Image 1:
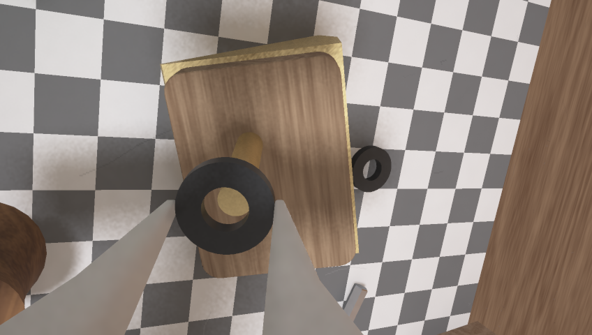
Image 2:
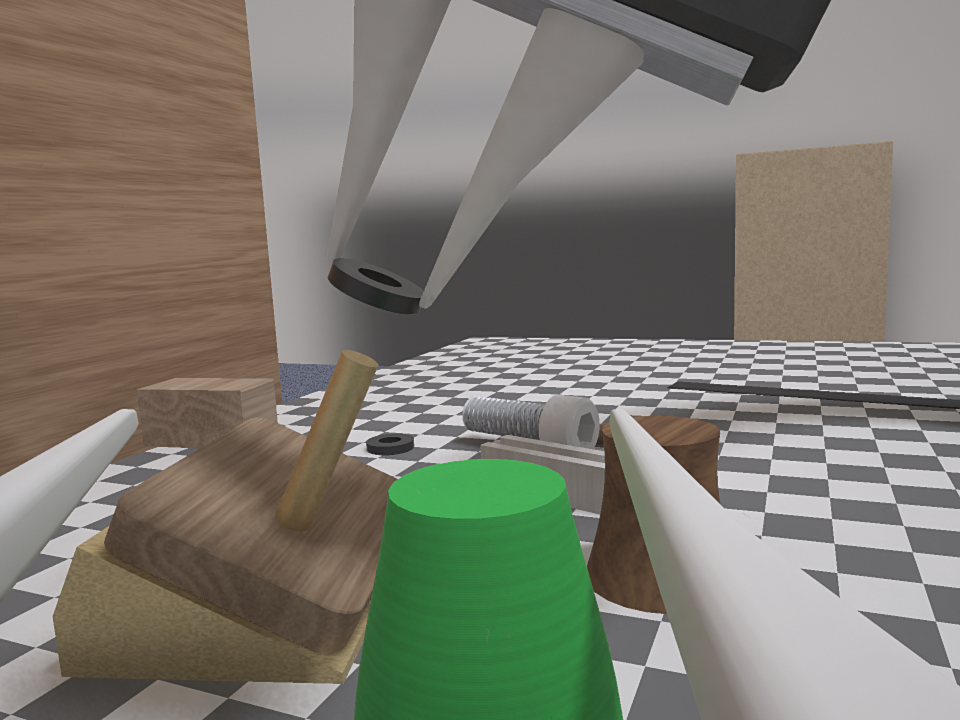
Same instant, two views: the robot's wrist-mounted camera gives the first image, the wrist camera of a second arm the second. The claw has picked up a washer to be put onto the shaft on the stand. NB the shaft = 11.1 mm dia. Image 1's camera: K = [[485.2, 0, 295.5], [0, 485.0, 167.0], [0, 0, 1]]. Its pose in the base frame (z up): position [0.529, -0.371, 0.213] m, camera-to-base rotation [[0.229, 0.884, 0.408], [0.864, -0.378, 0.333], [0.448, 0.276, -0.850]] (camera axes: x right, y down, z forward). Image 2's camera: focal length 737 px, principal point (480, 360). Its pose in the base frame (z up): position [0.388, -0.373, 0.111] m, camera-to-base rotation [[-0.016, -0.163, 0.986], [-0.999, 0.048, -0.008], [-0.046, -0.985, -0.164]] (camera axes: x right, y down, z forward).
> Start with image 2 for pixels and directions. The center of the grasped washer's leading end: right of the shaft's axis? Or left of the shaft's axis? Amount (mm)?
Left, 3 mm
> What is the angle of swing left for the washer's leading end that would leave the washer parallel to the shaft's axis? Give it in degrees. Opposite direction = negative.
1.8
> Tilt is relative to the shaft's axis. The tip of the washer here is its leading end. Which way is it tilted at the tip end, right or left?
right
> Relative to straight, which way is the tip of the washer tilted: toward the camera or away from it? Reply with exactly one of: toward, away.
away
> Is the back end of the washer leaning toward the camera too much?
Yes
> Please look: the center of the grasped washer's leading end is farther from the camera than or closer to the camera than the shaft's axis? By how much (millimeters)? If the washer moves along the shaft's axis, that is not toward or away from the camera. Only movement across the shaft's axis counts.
Closer, 8 mm
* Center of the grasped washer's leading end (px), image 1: (227, 202)
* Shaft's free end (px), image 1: (235, 200)
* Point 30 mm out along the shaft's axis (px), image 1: (221, 250)
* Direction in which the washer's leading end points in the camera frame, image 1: [-0.02, -0.30, 0.95]
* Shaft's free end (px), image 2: (360, 358)
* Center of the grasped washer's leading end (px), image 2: (373, 294)
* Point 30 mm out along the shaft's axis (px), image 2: (400, 261)
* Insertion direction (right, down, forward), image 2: [-0.40, 0.89, 0.20]
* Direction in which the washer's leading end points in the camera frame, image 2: [-0.38, 0.89, 0.26]
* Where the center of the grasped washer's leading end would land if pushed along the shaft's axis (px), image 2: (346, 361)
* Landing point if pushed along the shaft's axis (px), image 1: (235, 174)
